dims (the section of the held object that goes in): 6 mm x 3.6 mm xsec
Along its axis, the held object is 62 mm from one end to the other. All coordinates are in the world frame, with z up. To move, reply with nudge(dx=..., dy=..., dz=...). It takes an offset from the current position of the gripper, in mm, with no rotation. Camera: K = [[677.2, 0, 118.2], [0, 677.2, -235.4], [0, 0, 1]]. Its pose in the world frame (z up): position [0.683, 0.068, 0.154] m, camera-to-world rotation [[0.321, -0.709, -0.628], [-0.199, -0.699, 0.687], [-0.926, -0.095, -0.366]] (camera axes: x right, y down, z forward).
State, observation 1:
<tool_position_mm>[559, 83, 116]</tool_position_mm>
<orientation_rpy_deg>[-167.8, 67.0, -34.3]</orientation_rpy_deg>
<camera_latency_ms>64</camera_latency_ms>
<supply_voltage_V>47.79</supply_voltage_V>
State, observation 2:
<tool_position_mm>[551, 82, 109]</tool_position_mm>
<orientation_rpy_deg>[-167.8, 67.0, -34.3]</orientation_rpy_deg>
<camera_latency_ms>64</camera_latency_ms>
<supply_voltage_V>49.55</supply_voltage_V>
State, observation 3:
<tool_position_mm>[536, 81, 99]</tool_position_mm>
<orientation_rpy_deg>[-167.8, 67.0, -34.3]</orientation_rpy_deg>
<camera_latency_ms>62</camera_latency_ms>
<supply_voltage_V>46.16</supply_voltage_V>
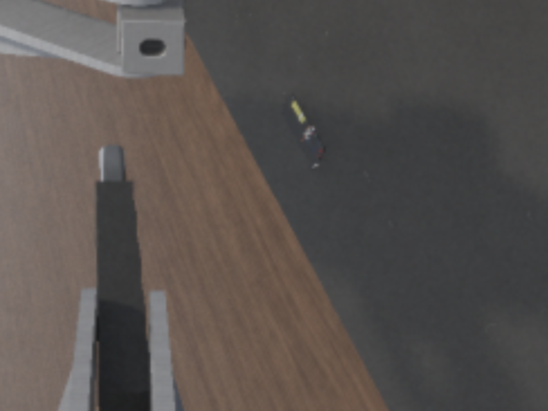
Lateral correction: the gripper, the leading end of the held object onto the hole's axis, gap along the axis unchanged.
nudge(dx=19, dy=14, dz=-7)

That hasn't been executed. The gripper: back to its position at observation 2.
nudge(dx=15, dy=1, dz=10)
